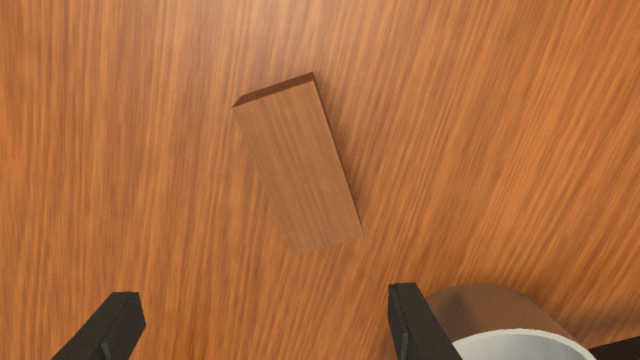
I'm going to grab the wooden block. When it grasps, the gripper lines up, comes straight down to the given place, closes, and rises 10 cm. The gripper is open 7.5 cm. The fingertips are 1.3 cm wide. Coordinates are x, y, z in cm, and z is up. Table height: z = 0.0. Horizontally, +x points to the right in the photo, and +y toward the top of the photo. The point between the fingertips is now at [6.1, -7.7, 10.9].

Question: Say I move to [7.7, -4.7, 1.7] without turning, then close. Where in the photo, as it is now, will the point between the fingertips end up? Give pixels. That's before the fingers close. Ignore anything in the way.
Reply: [314, 129]

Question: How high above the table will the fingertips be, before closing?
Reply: 1.7 cm

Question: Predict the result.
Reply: It's held firmly, and lifts cleanly.

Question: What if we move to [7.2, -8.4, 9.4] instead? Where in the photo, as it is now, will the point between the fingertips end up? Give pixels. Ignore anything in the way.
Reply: [303, 291]

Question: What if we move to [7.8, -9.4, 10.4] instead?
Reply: [320, 332]

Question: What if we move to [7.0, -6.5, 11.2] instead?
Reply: [295, 274]

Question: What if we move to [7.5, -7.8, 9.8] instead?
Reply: [310, 282]

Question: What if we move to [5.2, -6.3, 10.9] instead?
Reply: [234, 265]

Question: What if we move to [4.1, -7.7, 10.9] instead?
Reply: [200, 304]

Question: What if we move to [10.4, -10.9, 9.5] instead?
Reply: [391, 345]
